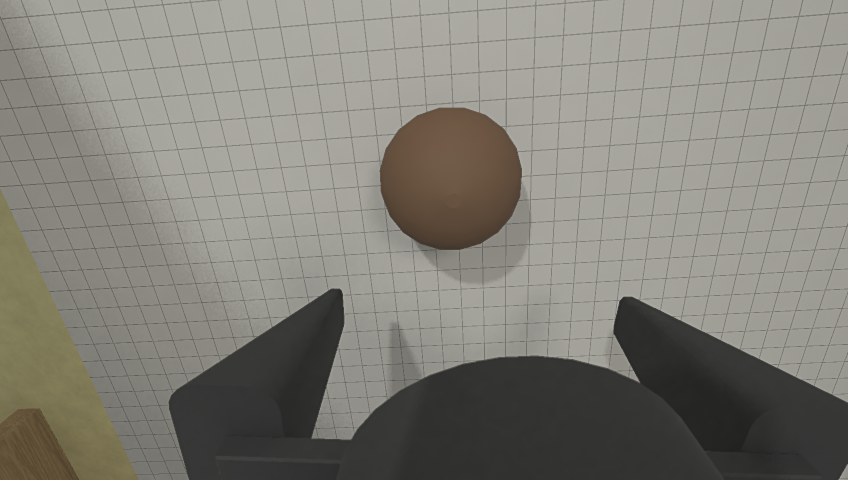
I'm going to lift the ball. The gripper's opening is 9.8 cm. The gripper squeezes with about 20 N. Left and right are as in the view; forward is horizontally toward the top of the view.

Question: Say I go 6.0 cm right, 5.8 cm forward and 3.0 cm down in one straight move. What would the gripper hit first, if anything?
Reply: The ball
